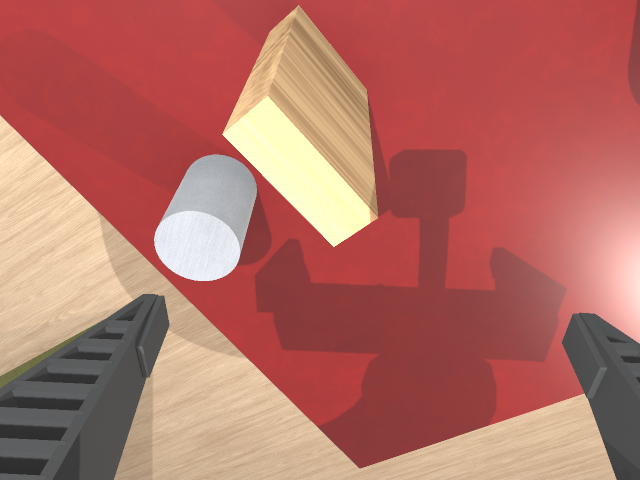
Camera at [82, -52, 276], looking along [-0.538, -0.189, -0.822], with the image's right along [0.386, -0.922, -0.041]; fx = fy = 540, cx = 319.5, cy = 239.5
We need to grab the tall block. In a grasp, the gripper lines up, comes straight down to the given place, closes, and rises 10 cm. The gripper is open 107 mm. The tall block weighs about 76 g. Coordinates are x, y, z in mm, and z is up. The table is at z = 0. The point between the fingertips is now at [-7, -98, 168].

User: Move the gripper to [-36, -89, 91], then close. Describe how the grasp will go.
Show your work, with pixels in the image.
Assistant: Open fingertips: [180, 224] and [439, 235]
Their height above the table: 91 mm
Way in: clear.
Between the pads: nothing. They close 10 mm to the side of it.
Answer: The fingers miss it, and close on air.

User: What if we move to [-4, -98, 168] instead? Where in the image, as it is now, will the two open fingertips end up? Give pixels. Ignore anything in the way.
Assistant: [169, 303] and [572, 320]

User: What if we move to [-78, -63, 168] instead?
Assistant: [14, 423] and [339, 439]
